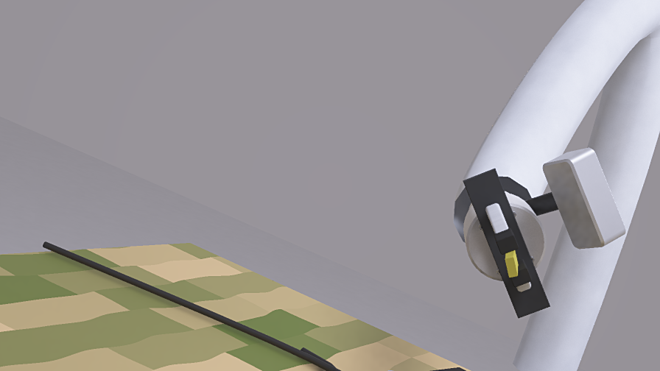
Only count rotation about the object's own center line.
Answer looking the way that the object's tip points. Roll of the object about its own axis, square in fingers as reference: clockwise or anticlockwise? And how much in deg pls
9° anticlockwise
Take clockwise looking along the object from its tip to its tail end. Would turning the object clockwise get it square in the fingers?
no
